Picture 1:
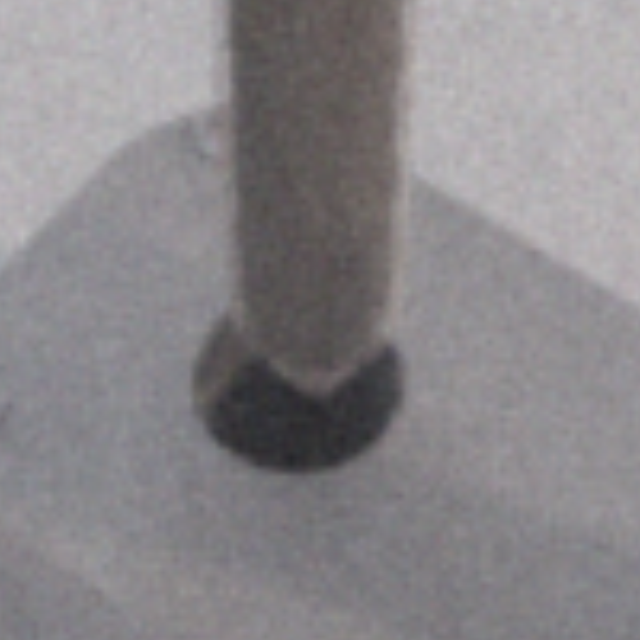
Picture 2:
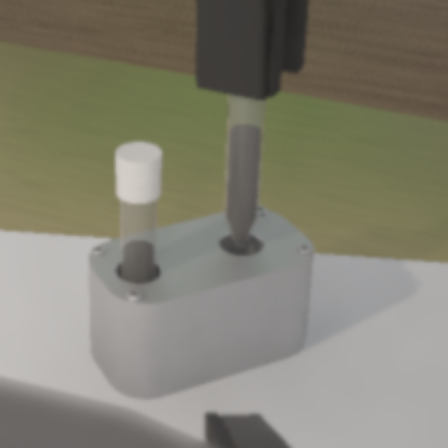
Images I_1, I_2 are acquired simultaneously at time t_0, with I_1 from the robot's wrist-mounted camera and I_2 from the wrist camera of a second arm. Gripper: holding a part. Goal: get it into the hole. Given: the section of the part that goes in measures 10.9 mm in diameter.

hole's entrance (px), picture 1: (296, 377)
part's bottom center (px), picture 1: (315, 377)
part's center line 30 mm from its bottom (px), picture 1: (315, 101)
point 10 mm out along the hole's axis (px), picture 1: (295, 296)
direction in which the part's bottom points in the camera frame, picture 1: [0.00, 0.51, 0.86]
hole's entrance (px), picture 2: (241, 243)
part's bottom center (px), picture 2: (239, 244)
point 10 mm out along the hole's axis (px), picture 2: (242, 216)
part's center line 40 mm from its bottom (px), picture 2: (245, 132)
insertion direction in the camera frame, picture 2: [0.02, 0.90, 0.43]
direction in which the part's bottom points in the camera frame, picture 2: [0.02, 0.90, 0.43]
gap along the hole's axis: 0 mm
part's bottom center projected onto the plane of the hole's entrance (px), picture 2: (239, 245)
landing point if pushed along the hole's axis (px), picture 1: (315, 378)

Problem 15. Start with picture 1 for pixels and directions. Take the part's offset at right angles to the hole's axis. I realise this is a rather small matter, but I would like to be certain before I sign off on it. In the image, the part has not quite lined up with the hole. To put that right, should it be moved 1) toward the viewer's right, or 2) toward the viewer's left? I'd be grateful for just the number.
2

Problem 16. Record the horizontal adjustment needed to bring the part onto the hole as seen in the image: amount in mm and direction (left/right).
1 mm left

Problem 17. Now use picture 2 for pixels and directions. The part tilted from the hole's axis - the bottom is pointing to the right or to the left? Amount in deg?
0°

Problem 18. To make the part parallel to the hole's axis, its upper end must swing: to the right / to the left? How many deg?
0°

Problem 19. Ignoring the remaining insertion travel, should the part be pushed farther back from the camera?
Yes.

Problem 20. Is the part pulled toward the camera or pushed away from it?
pulled
